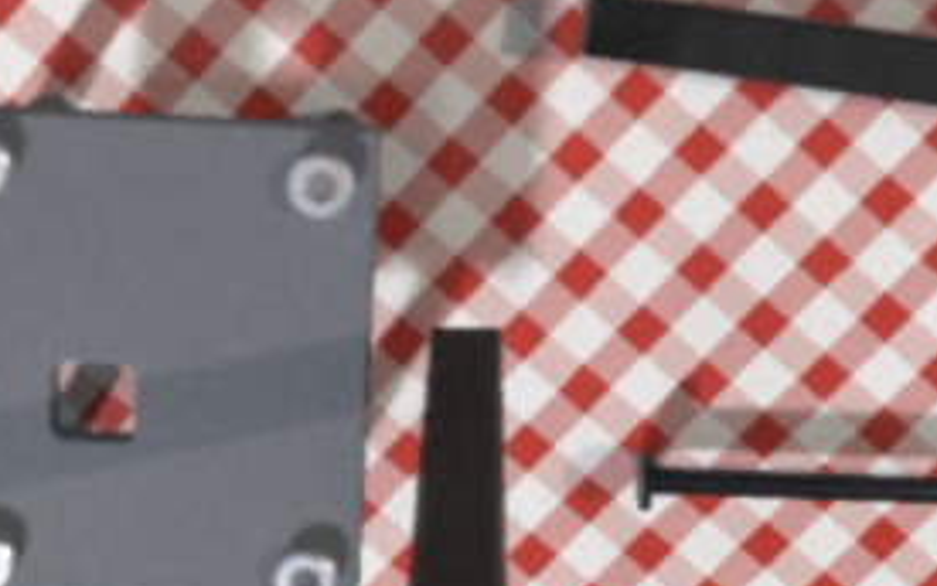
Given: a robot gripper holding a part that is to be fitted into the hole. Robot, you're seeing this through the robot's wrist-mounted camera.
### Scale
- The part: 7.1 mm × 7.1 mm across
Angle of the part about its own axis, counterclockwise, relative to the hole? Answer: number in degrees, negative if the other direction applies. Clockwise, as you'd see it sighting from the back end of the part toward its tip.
3

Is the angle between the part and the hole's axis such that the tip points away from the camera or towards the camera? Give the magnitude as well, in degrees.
7° towards

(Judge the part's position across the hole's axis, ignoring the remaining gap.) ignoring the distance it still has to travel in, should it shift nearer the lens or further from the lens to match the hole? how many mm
further from the lens, 16.5 mm

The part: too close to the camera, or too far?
Too close
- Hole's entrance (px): (93, 402)
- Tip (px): (466, 359)
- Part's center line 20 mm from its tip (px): (462, 475)
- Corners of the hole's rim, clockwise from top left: (53, 362), (134, 366), (133, 441), (53, 437)
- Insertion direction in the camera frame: [0.00, -0.20, 0.98]
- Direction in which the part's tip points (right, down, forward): [0.03, -0.31, 0.95]
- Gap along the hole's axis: 1.9 mm
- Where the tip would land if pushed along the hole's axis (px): (465, 352)
